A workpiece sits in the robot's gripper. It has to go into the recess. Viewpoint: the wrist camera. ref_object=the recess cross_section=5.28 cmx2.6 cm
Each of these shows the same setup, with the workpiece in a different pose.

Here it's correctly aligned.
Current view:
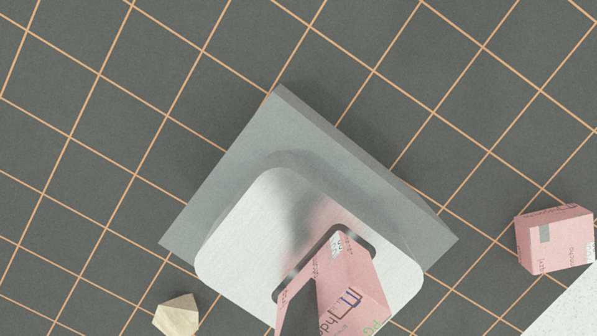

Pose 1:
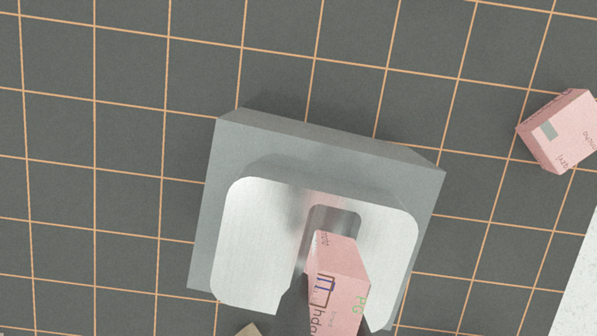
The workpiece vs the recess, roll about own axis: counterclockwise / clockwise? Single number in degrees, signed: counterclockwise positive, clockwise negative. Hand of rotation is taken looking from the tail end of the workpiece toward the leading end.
-1
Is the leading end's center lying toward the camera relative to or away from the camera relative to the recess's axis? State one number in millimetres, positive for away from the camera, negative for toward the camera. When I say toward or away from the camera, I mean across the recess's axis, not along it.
6.2

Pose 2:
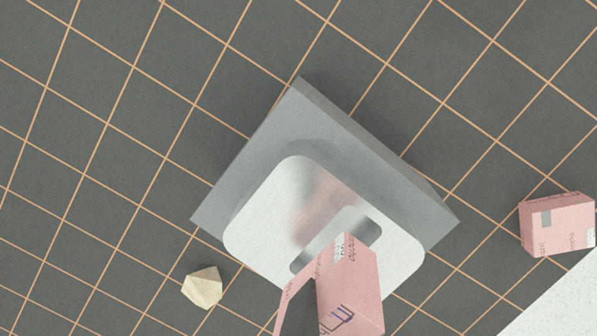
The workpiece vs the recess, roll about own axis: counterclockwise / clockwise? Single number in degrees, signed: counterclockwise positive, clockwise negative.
0
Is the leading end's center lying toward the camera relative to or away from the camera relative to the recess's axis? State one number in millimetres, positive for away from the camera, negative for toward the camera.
-4.3
